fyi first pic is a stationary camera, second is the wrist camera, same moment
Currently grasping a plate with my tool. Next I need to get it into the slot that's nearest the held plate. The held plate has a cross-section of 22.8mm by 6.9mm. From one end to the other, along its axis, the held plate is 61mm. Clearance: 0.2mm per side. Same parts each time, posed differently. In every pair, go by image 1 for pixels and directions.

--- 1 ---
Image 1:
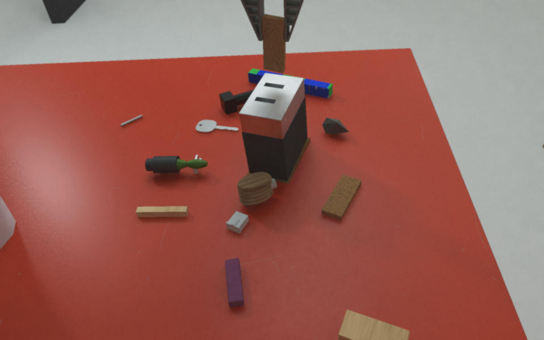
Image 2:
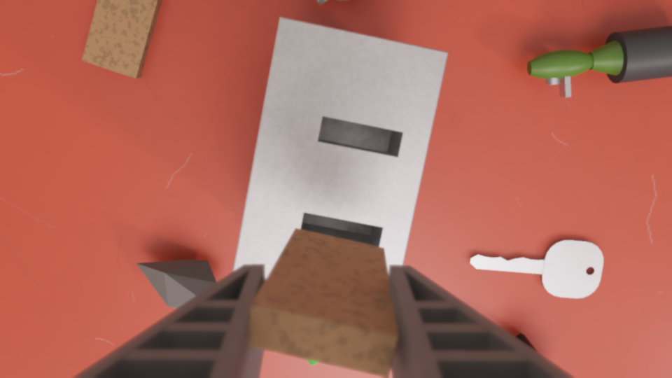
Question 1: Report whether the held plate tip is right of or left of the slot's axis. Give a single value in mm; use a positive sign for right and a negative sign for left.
2.3
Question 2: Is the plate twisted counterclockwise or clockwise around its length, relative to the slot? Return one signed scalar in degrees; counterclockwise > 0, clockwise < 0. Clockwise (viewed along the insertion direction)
-1
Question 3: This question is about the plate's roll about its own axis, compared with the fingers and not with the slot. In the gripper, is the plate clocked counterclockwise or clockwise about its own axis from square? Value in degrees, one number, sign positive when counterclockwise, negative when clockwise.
-12
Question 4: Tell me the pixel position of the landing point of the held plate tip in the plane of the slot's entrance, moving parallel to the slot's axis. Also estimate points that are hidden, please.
(276, 85)
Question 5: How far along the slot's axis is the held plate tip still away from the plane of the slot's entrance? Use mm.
20.5 mm

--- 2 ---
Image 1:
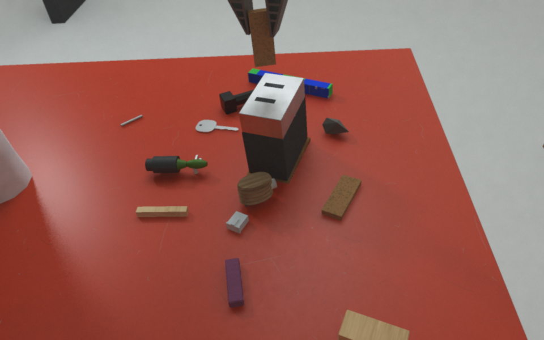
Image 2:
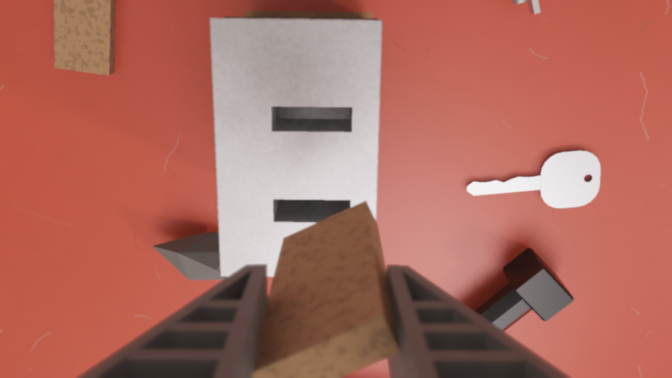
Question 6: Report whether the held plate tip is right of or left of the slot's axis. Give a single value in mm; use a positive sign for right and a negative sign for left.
-6.9
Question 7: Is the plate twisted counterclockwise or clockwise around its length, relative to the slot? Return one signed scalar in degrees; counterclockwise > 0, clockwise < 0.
26
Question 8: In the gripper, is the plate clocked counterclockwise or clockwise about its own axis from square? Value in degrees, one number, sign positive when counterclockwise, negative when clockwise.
26
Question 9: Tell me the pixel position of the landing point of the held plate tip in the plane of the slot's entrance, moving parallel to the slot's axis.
(268, 87)
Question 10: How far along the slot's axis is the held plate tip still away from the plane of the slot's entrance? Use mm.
29.9 mm
